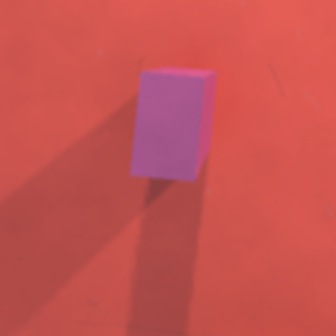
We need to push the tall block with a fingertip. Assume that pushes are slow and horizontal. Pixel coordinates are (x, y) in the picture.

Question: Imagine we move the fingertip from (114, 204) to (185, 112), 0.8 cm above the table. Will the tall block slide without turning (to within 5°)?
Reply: Yes.
